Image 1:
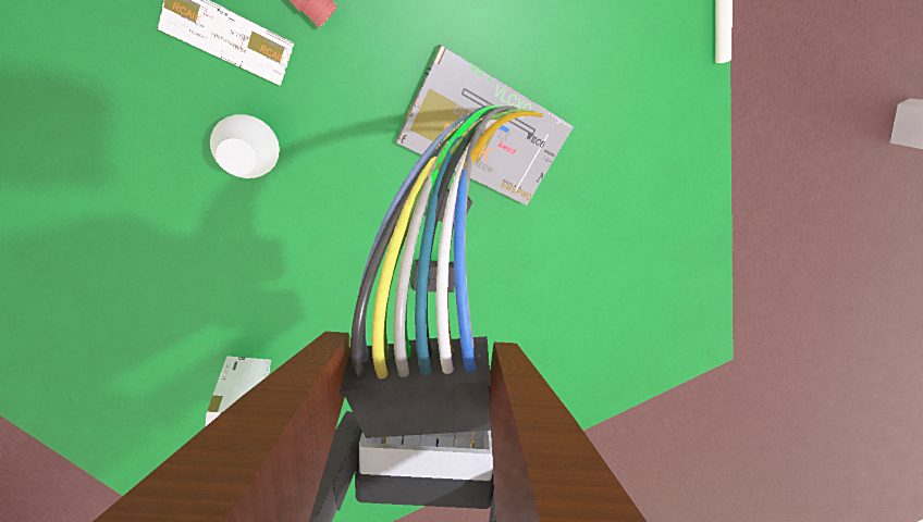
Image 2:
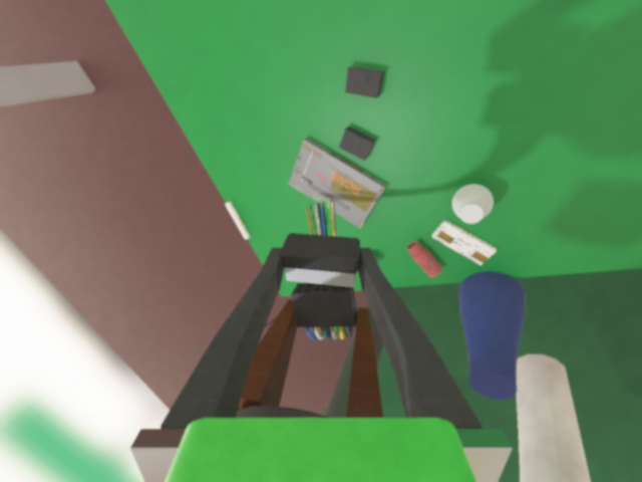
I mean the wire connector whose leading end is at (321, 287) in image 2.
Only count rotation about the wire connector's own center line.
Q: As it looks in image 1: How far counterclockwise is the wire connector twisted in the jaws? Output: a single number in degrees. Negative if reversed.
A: 2
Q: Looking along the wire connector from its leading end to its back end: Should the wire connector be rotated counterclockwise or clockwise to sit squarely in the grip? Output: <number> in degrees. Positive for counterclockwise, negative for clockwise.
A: 2
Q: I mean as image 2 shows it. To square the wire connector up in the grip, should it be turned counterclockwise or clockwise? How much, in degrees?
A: 2 degrees counterclockwise
